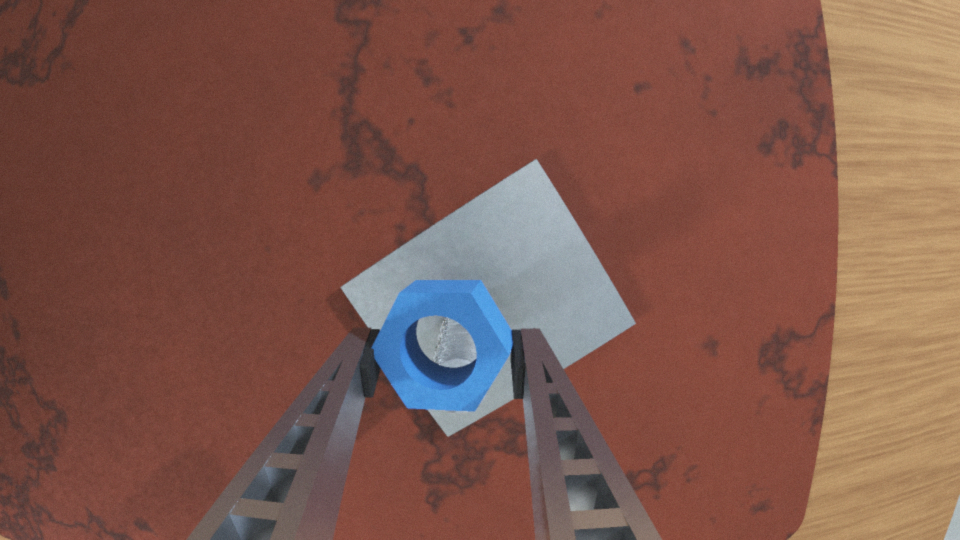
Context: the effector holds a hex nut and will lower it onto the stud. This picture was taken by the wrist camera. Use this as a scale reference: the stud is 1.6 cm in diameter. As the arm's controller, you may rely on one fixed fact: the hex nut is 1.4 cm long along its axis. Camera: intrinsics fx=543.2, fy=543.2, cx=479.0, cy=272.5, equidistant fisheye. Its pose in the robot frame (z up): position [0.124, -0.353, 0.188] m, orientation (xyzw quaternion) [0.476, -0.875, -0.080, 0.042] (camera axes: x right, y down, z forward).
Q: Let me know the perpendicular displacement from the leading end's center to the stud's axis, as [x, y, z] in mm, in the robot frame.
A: [-15.0, 8.6, 0.0]
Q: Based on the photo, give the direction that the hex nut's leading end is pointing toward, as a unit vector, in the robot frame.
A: [-0.07, -0.12, -0.99]
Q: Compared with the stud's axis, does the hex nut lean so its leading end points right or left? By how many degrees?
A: right, 8 deg
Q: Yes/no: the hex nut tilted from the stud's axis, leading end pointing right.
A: yes
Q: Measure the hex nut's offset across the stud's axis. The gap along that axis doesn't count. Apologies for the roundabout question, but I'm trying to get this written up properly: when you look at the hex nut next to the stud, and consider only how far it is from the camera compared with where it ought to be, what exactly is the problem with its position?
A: It's too close to the camera
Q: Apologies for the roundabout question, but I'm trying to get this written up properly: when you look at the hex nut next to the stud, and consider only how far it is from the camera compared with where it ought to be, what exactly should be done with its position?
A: Move it farther from the camera
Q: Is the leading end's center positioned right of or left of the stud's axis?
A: left
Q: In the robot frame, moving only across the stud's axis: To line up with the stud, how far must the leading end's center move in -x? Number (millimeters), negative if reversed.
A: 15.0
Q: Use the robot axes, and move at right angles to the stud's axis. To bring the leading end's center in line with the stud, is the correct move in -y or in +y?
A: +y
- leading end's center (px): (450, 334)
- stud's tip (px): (457, 387)
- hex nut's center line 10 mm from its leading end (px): (441, 348)
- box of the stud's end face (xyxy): [429, 361, 485, 413]
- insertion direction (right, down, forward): [0.00, -0.18, 0.98]
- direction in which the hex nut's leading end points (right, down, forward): [0.15, -0.18, 0.97]
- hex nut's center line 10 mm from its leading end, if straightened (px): (448, 348)
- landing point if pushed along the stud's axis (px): (452, 323)
